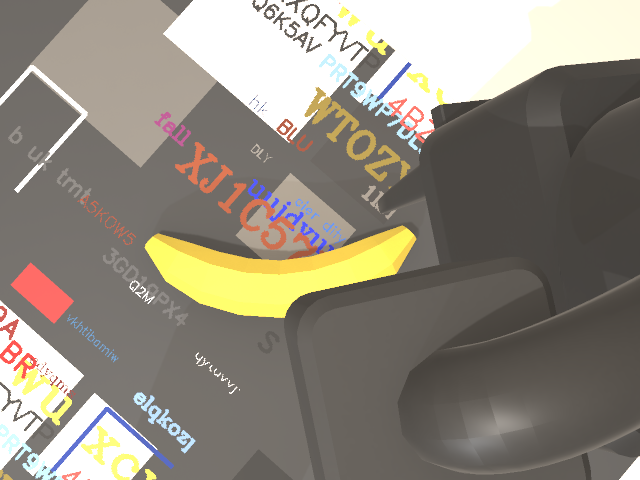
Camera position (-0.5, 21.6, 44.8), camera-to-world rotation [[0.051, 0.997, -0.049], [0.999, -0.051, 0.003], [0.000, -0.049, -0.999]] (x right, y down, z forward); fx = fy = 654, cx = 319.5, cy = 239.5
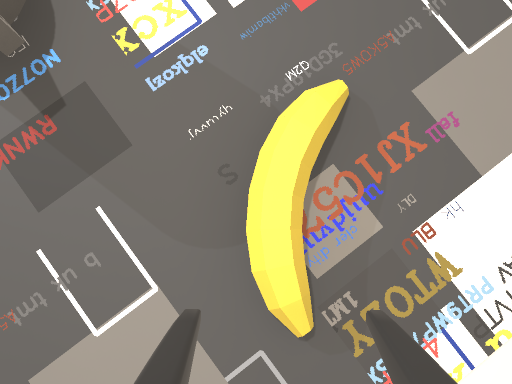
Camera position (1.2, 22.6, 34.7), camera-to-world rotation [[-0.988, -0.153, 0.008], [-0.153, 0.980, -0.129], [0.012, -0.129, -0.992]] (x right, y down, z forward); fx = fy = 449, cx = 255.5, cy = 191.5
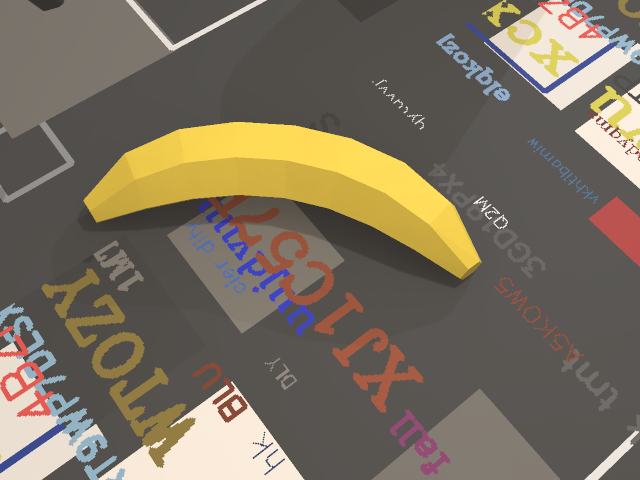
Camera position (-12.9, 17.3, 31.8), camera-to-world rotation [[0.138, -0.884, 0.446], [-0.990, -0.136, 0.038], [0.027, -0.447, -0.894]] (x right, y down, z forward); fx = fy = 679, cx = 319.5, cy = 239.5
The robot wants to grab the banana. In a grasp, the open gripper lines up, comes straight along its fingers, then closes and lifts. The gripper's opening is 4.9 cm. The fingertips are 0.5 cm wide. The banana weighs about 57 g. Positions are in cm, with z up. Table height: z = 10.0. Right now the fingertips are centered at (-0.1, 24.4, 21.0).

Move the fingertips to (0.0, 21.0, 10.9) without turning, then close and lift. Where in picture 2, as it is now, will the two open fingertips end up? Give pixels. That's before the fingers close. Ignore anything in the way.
(231, 222) and (323, 223)

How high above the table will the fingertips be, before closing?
0.9 cm

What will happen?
It's held firmly, and lifts cleanly.

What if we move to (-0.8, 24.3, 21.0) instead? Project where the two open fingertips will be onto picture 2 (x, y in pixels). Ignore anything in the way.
(226, 313) and (390, 314)

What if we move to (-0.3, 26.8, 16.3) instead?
(209, 360) and (333, 360)

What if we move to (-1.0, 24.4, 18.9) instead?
(233, 310) and (376, 311)

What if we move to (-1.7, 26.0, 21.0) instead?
(247, 379) and (415, 380)

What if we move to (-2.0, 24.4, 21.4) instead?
(265, 328) and (436, 329)

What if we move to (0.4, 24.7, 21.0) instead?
(181, 323) and (347, 324)
